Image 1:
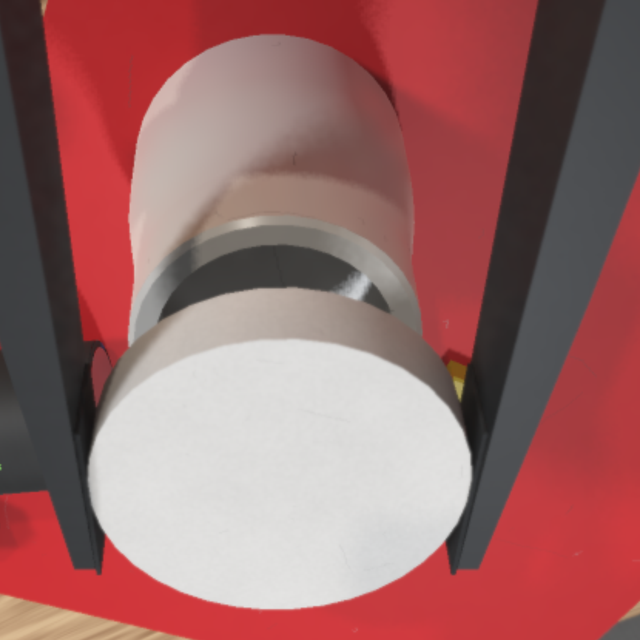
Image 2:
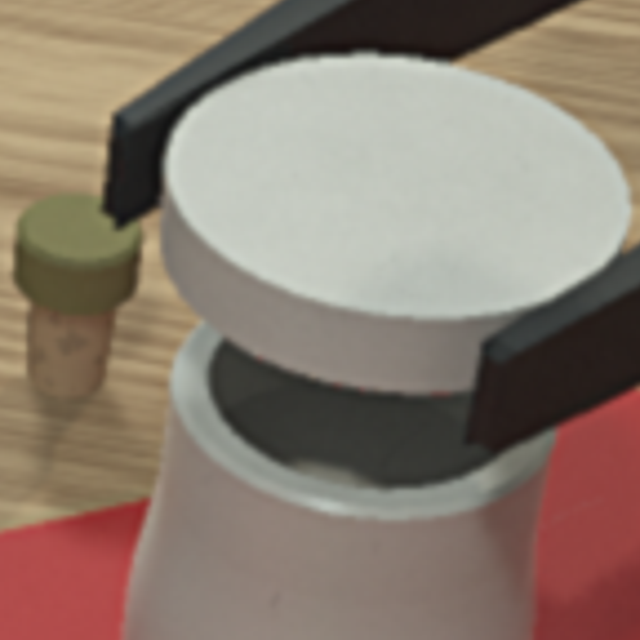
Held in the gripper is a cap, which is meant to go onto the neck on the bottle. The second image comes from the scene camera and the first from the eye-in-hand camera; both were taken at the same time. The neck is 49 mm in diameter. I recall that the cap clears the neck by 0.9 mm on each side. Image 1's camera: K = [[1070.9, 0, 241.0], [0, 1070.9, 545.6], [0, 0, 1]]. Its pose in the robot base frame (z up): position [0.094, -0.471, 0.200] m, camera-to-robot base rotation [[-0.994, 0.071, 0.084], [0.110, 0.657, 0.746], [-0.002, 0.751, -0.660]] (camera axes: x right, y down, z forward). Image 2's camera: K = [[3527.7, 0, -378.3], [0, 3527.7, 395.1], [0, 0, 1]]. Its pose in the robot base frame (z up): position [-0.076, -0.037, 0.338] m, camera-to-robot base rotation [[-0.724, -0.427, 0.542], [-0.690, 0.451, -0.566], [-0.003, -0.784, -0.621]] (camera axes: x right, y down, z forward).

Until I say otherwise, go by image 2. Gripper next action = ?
It's lined up and straight, so slide it straight on.
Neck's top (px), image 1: x=274, y=349
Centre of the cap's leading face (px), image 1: x=277, y=439
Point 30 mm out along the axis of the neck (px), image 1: x=278, y=476
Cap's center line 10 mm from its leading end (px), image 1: x=278, y=485
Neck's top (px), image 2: x=364, y=389
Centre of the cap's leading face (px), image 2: x=384, y=255
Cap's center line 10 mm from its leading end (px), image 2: x=395, y=189
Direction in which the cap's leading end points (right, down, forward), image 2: [0.00, 0.79, 0.62]
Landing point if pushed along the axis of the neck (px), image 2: x=362, y=390
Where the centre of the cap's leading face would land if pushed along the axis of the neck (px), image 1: x=274, y=351
